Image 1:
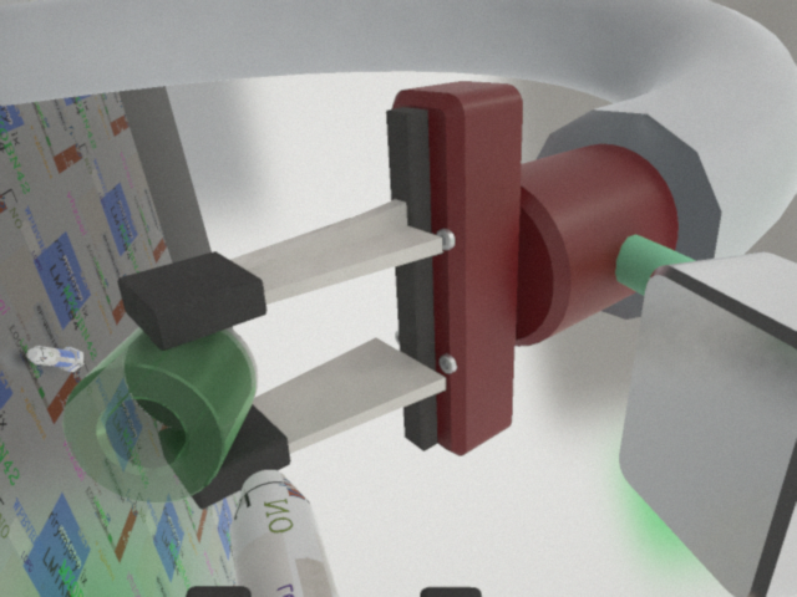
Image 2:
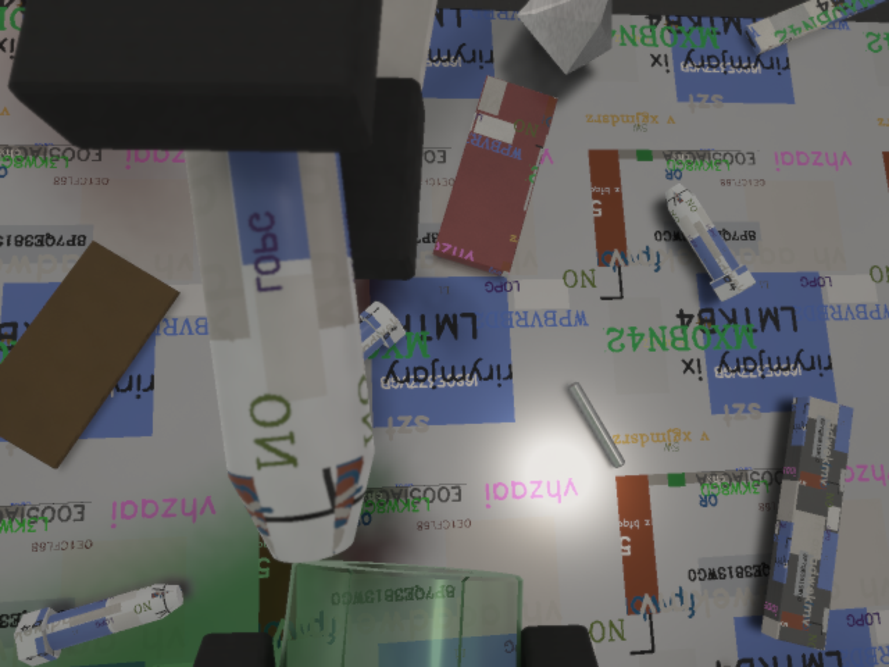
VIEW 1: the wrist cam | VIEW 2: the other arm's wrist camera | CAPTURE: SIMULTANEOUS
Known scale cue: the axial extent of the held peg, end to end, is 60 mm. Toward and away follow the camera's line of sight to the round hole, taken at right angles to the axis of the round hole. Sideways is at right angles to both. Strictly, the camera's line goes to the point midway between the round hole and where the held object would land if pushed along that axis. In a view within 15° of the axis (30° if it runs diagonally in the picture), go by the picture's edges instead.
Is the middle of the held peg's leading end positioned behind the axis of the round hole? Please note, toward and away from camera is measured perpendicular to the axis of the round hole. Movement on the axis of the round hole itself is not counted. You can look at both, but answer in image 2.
No
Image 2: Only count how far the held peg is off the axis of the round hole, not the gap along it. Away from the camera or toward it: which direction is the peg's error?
Toward the camera.
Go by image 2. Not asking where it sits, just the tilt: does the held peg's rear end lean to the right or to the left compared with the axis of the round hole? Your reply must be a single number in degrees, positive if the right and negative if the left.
-11.9
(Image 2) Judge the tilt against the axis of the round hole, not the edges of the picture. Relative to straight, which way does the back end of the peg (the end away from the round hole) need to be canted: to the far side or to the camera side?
Far side
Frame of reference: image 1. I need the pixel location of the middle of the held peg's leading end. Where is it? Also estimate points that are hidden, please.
(265, 486)
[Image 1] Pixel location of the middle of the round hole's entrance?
(143, 437)
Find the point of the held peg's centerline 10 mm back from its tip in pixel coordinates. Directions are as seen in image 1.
(274, 532)
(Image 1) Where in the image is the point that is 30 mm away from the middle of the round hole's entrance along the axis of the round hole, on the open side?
(42, 571)
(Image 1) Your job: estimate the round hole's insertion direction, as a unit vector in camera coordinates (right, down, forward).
[0.04, -0.35, 0.94]
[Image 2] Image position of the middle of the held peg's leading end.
(313, 545)
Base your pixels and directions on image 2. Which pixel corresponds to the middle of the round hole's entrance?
(408, 568)
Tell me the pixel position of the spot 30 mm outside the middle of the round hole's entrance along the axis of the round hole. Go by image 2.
(425, 337)
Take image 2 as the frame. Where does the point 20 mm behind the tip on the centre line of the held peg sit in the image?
(287, 338)
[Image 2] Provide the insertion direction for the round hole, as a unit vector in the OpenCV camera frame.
[-0.06, 0.95, -0.30]
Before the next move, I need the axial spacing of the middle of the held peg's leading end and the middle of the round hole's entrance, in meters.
0.002
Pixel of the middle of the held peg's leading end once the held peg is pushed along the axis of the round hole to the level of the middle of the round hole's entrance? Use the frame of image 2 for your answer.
(310, 570)
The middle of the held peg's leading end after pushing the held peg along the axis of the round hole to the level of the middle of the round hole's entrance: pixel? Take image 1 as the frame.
(268, 478)
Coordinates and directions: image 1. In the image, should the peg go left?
Yes
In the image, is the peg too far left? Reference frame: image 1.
No
